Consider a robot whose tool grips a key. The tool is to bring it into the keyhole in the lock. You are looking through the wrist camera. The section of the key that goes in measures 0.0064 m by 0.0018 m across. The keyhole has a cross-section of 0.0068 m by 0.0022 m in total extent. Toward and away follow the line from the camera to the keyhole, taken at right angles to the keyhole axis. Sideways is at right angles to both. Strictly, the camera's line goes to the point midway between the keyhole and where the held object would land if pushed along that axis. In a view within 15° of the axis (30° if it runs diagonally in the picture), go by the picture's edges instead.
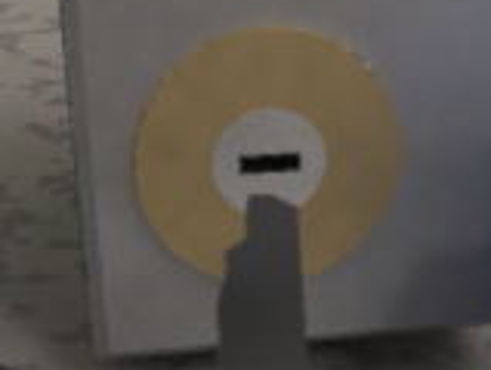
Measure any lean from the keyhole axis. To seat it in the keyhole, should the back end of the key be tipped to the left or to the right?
right
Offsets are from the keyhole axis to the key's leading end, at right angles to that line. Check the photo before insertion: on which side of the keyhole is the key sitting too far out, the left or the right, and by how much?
The left, 2.3 mm
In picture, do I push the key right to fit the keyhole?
Yes
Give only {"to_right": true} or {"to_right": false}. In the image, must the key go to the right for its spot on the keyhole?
{"to_right": true}
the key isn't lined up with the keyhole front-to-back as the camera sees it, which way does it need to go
back, away from the camera
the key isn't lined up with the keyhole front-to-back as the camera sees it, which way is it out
forward, toward the camera
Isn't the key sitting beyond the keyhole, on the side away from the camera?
No
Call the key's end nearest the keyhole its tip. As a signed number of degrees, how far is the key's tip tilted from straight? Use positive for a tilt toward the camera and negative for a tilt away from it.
-3°
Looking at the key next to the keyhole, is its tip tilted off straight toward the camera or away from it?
Its tip is tilted off away from the camera.
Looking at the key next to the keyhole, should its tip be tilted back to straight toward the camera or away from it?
Its tip should be tilted back toward the camera.
